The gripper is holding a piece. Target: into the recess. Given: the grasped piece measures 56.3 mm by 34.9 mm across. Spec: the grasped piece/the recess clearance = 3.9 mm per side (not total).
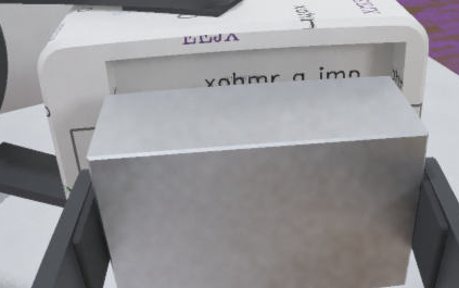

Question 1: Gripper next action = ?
It's lined up and straight, so push it straight in.

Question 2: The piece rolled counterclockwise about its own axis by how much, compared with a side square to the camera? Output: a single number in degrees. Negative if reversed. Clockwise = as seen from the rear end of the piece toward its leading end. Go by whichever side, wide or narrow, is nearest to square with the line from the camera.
-6

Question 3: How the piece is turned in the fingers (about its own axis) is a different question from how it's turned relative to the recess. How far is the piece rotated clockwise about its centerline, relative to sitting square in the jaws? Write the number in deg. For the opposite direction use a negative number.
0
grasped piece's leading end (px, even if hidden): [252, 159]
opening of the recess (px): [261, 138]
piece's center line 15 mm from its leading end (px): [259, 201]
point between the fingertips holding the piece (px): [258, 180]
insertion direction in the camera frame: [-0.08, -0.52, 0.85]
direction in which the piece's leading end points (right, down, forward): [-0.08, -0.52, 0.85]
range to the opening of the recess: 13.1 cm
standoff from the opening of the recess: 9.7 mm
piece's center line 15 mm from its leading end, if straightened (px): [259, 201]
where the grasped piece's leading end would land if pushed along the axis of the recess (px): [249, 136]
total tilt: 0 degrees
